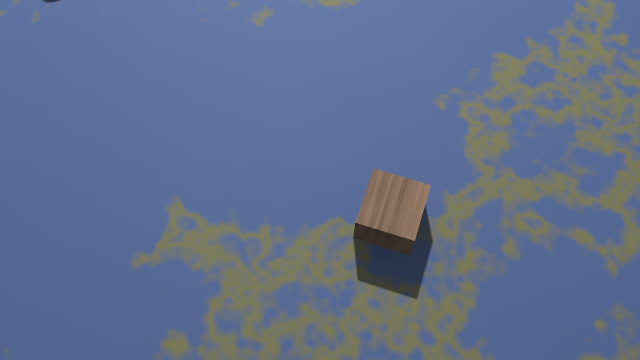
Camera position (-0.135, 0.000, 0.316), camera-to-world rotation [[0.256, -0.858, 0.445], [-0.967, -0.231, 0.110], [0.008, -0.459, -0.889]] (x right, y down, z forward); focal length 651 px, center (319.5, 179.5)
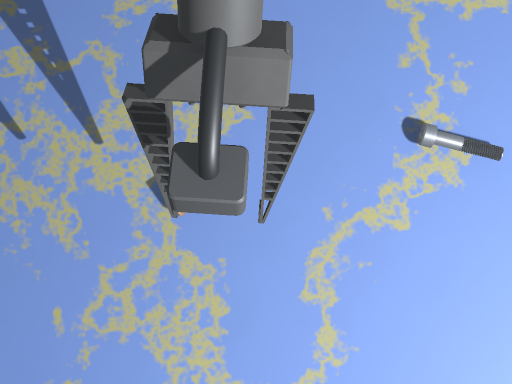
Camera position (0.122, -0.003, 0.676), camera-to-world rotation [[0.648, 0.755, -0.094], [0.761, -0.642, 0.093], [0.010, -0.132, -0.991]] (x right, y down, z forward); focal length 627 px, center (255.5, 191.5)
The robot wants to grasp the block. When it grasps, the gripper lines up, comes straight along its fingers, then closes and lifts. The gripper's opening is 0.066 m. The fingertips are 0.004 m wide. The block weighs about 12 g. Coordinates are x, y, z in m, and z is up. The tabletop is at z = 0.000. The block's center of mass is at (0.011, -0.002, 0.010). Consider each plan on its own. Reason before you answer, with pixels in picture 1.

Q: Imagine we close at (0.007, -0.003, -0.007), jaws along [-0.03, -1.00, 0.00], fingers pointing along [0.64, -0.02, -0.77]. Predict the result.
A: Open fingertips: (329, 216) and (448, 248)
Their height above the table: -0.007 m
Way in: a finger hits the table at (318, 222).
Answer: A finger hits the table on the way in.

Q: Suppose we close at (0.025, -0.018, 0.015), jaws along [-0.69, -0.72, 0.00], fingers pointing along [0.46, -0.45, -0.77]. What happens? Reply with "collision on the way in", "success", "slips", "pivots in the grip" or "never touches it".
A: Open fingertips: (392, 143) and (466, 241)
Their height above the table: 0.015 m
Way in: clear.
The fingers overlap it by 0.009 m from their tips.
They meet a corner or a slope.
That's too steep for friction to hold.
Answer: slips

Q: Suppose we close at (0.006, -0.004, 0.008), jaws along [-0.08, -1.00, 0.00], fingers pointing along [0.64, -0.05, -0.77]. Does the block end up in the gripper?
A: Open fingertips: (331, 202) and (454, 242)
Their height above the table: 0.008 m
Way in: clear.
The fingers overlap it by 0.016 m from their tips.
Width at the pads: 0.030 m
Once gripped, the pads press on it head-on.
Weight: about 12 g
Center of mass: (391, 211)
The pads can hold that.
Answer: Yes

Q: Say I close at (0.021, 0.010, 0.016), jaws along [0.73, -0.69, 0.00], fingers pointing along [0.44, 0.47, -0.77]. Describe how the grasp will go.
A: Open fingertips: (320, 213) and (425, 154)
Their height above the table: 0.016 m
Way in: clear.
The fingers overlap it by 0.006 m from their tips.
They meet a corner or a slope.
That's too steep for friction to hold.
Answer: It slips out of the fingers as they lift.

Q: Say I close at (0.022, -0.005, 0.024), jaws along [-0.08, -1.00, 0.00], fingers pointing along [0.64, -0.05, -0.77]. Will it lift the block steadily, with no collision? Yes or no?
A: Open fingertips: (343, 162) and (469, 202)
Their height above the table: 0.024 m
Way in: clear.
Between the pads: nothing. They close 0.004 m short of it.
Answer: No

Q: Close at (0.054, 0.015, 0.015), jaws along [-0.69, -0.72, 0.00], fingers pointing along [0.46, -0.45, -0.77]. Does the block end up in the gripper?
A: Open fingertips: (346, 87) and (413, 176)
Their height above the table: 0.015 m
Way in: a finger hits the block at (408, 183).
Answer: No.
